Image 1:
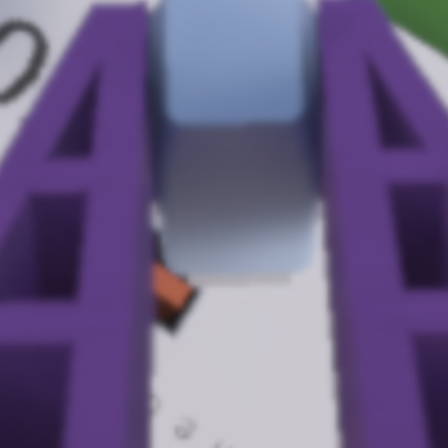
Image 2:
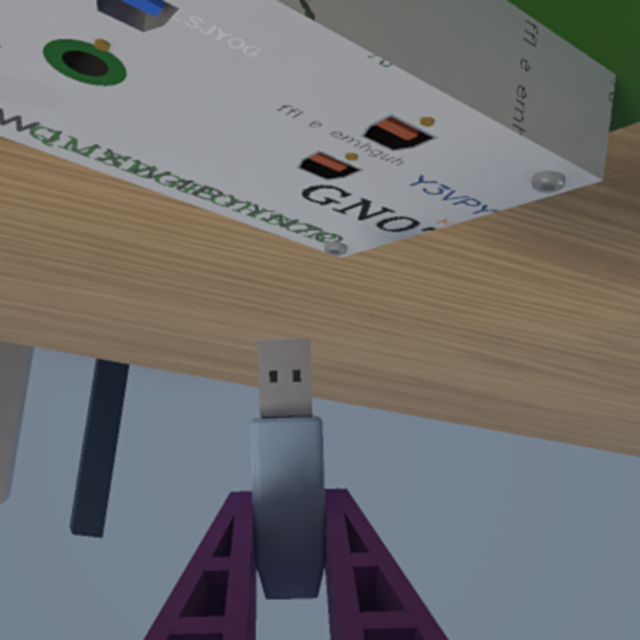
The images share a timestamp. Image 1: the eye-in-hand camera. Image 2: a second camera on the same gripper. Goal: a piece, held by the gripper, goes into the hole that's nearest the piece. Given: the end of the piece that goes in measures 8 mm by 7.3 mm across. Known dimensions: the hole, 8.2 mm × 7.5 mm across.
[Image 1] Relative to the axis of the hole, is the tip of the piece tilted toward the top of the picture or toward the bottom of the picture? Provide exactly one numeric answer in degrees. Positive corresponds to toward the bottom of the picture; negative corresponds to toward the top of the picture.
+6
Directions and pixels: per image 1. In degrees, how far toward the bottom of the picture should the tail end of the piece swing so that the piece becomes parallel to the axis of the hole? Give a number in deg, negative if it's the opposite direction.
+6
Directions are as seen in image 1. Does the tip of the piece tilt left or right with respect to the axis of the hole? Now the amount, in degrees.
right, 10°
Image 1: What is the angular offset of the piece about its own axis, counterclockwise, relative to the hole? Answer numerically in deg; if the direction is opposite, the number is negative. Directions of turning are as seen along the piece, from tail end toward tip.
+33
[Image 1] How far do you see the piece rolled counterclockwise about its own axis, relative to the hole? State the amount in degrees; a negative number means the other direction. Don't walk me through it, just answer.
+33
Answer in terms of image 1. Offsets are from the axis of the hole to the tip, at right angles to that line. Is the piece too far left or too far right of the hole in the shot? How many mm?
Right, 2.8 mm
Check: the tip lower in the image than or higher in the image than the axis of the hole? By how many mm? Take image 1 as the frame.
lower, 2.0 mm
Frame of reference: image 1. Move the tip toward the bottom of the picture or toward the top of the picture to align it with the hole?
up
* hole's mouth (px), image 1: (158, 277)
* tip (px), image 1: (238, 241)
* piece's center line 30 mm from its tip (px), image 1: (234, 107)
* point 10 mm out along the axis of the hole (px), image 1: (172, 258)
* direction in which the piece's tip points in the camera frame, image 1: [0.02, 0.47, 0.88]
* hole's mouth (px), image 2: (326, 167)
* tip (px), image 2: (283, 340)
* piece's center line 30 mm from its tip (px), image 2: (289, 531)
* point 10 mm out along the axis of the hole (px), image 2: (318, 227)
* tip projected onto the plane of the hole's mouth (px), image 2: (309, 159)
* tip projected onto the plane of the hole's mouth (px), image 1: (188, 299)
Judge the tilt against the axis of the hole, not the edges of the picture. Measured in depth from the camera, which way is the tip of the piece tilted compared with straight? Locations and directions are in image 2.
Toward the camera
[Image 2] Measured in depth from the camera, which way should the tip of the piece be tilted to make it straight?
Away from the camera
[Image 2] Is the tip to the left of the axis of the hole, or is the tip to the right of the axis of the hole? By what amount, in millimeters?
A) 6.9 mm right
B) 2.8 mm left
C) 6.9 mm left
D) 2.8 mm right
B
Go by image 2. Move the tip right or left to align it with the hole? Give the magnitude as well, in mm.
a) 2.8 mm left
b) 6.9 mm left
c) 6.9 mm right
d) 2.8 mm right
d
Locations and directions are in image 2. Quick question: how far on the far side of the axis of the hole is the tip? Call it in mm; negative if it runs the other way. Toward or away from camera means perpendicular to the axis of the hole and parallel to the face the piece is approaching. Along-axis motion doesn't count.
-2.0
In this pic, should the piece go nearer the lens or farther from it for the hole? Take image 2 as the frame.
Farther
